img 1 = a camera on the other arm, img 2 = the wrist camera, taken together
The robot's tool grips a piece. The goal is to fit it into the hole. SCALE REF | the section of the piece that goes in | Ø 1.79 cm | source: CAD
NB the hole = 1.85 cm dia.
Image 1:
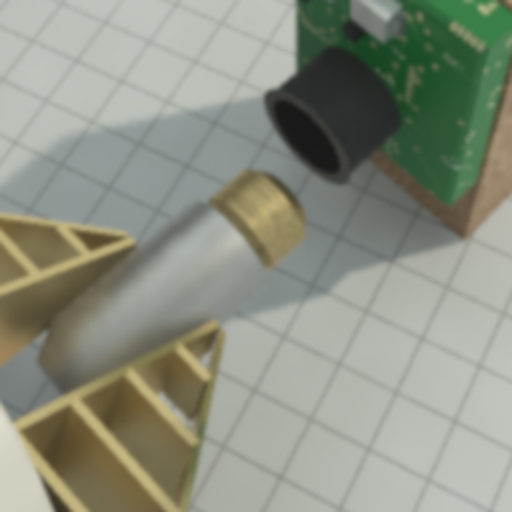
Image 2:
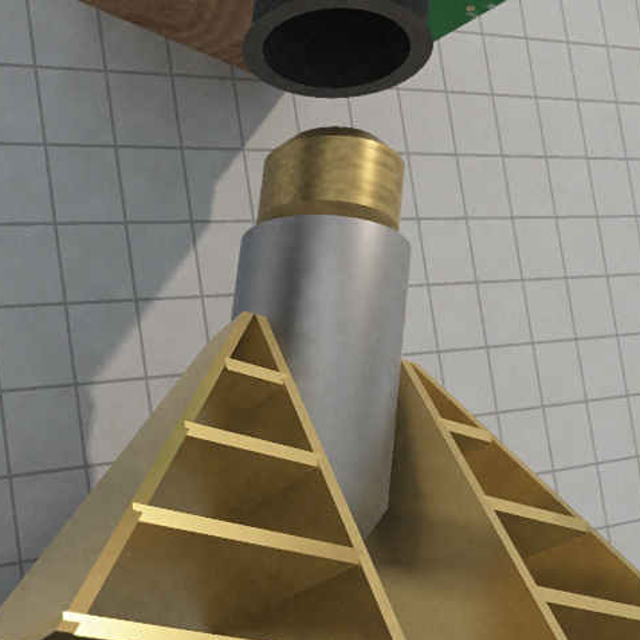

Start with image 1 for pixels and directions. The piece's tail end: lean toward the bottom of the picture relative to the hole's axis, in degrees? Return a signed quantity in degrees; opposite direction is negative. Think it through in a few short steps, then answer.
Tip at [282, 196]
50 mm back along its center line: [78, 375]
If it were straight, that would be at [79, 376]
The difference has a component of 1.4 px toward the top of the picture
At about 5.7 px/mm, that's 1.4 / 5.7 = 0.2 mm
Its tail end leans asin(0.2 / 50) = 0° that way
Final answer: 0
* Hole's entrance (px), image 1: [306, 137]
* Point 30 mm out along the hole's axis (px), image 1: [191, 236]
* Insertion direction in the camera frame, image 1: [0.71, -0.61, 0.35]
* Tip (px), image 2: [334, 149]
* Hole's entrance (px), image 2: [334, 50]
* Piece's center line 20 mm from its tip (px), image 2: [318, 291]
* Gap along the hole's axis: 11.1 mm
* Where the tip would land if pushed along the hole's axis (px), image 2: [342, 74]
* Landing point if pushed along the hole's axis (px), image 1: [323, 160]
